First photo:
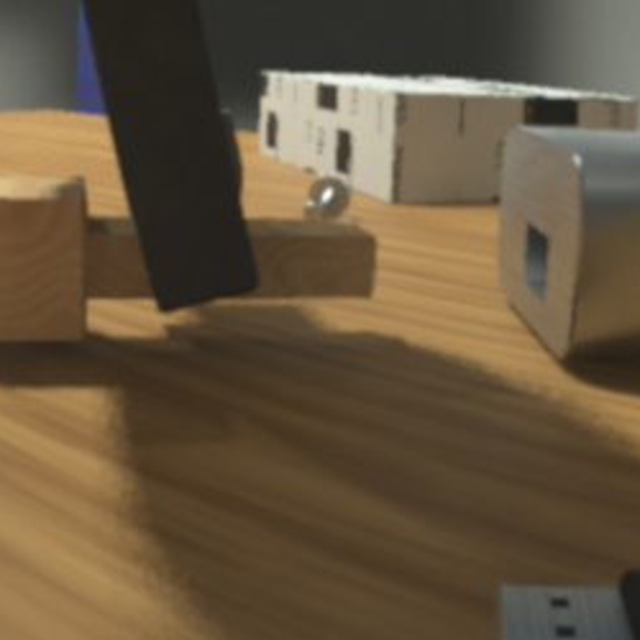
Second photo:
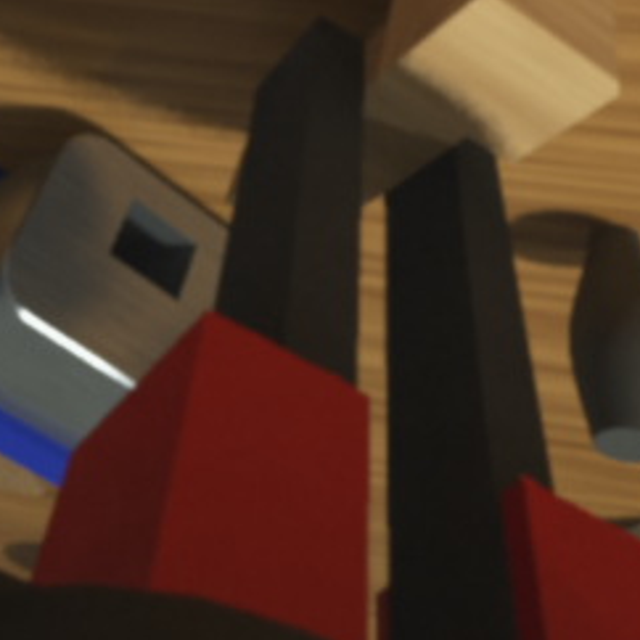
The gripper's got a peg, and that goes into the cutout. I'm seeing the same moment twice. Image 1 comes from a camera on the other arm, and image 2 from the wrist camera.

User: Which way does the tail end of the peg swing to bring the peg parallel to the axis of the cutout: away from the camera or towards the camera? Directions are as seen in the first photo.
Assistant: away

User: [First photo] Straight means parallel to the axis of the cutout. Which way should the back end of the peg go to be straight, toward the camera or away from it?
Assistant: Away from the camera, by 12°.

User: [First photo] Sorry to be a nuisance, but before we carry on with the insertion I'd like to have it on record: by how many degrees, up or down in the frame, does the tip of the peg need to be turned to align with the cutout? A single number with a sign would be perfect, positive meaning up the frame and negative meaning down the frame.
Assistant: -2°

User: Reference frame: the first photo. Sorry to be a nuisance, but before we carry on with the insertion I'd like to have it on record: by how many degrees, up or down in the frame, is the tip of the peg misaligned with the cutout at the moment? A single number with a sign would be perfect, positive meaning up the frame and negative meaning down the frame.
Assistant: +2°

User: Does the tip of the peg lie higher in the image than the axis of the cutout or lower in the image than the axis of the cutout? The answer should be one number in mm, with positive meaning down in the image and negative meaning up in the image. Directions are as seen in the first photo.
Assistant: 0
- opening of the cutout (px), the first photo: (535, 260)
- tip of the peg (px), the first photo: (364, 256)
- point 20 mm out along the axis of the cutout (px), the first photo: (437, 258)
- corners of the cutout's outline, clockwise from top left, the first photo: (527, 221), (549, 238), (544, 303), (523, 281)
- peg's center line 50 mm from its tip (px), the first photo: (107, 256)
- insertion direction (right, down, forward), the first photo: [0.99, 0.04, 0.09]
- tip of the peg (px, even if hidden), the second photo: (270, 199)
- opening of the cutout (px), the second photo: (155, 249)
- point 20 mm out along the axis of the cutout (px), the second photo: (218, 220)
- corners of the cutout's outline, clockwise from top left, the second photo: (133, 197), (197, 245), (178, 302), (108, 253)
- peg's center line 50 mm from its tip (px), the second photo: (433, 73)
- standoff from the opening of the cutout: 35 mm
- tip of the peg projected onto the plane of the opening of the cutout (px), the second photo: (156, 249)
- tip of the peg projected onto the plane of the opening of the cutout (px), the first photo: (535, 260)

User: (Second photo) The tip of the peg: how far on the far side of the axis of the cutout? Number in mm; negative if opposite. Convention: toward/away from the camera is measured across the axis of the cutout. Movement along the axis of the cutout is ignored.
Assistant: 0
